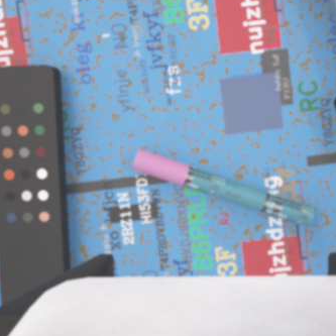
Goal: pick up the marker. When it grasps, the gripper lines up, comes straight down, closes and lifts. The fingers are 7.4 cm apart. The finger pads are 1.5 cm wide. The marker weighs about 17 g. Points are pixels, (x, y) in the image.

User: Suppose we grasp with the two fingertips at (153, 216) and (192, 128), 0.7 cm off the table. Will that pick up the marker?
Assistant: Yes.
